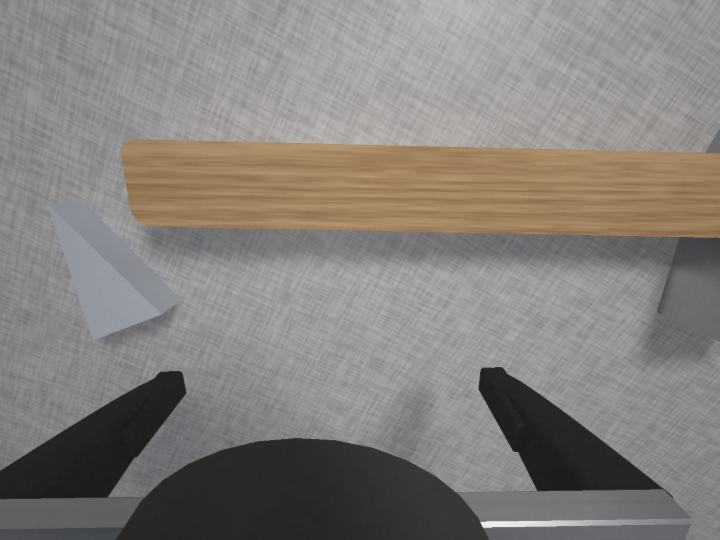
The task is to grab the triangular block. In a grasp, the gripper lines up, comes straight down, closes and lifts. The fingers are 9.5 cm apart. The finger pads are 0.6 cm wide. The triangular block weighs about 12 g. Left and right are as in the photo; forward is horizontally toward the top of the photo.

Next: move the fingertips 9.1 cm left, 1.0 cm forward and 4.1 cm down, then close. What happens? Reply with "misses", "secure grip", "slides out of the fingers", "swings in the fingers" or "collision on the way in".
secure grip
